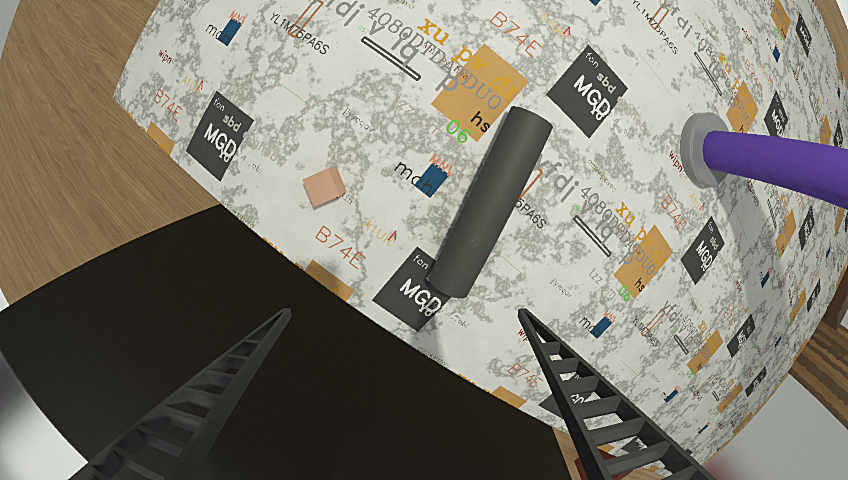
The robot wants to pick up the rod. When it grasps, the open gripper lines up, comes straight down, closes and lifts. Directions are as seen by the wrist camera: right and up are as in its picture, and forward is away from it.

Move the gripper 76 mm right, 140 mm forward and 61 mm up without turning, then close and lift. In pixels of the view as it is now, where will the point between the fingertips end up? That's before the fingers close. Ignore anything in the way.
(502, 203)

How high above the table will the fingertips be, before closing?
34 mm

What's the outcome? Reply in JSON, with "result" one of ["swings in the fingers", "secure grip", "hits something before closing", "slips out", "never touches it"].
{"result": "slips out"}

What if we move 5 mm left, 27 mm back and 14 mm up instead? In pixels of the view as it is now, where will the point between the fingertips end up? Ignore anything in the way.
(380, 292)

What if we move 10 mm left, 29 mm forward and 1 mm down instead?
(385, 303)

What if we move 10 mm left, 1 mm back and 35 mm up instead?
(376, 227)

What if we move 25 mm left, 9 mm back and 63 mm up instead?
(335, 154)

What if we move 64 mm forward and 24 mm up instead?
(408, 250)

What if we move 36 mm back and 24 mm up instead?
(392, 261)

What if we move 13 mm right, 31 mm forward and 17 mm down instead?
(432, 334)

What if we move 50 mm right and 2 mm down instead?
(523, 319)
